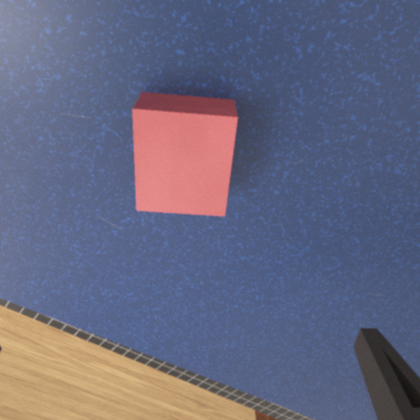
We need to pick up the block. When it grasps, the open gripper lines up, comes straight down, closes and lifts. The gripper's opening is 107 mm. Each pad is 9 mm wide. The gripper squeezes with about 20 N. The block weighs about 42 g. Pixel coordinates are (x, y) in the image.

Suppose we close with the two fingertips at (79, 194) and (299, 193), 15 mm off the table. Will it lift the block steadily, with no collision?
Yes
